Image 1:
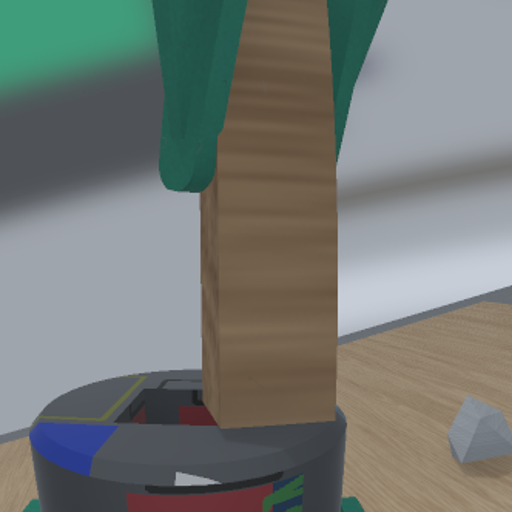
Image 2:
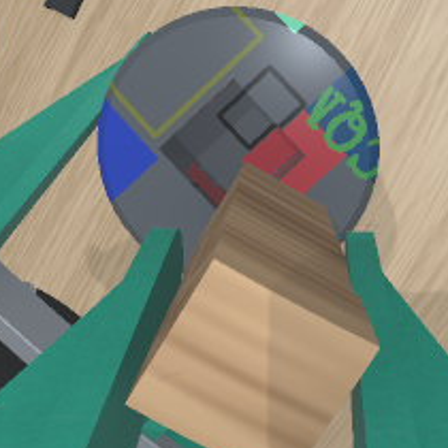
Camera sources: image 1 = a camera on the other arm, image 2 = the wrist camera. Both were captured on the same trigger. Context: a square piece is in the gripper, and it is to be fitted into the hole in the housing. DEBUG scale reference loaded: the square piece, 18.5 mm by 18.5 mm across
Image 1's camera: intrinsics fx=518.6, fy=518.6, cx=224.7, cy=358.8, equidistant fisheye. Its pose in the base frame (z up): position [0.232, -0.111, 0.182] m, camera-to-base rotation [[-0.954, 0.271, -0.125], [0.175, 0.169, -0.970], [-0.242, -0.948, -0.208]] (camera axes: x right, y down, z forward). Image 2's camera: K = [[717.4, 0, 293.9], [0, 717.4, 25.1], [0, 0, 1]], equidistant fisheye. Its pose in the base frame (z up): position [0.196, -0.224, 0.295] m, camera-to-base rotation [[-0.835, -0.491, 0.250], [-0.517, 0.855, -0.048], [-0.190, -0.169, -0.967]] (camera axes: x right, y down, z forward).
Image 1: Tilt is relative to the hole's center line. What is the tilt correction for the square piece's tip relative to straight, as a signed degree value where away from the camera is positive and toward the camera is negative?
+4.1°
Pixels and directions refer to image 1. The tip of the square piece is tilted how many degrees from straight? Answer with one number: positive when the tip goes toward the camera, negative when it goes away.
+4.1°
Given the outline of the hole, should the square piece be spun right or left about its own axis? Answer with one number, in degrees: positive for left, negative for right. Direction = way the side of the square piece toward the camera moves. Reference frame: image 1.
16.6
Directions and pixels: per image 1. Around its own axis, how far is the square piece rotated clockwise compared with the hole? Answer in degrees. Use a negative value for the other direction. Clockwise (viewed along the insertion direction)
-16.6
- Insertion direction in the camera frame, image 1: [0.02, 0.98, 0.22]
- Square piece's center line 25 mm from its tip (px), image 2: (260, 253)
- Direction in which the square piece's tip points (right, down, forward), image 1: [0.01, 0.99, 0.15]
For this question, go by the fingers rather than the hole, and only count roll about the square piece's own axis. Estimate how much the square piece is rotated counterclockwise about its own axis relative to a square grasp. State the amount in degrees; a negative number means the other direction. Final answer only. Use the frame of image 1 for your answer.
-30.1
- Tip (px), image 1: (264, 410)
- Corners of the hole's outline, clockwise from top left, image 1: (143, 388), (245, 390), (237, 426), (112, 422)
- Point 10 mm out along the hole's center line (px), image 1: (182, 352)
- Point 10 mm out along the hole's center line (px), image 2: (225, 161)
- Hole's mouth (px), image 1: (184, 405)
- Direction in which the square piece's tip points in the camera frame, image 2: [-0.03, 0.07, 1.00]
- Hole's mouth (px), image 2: (231, 152)
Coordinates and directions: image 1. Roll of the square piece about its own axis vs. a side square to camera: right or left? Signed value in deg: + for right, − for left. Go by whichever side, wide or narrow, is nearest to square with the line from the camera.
15.1
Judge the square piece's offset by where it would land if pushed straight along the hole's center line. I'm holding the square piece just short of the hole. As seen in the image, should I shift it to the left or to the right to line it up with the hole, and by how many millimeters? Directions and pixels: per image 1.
To the left, 14.1 mm
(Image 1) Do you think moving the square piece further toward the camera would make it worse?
Yes
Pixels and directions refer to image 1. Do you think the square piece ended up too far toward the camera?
Yes
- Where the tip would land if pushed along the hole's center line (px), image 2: (262, 222)
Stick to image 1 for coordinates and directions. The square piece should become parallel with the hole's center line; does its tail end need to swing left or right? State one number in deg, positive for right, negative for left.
-0.3
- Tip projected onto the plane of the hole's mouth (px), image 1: (264, 415)
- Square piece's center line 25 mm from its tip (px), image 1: (264, 262)
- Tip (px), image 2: (262, 223)
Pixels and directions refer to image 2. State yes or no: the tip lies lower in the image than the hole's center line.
Yes
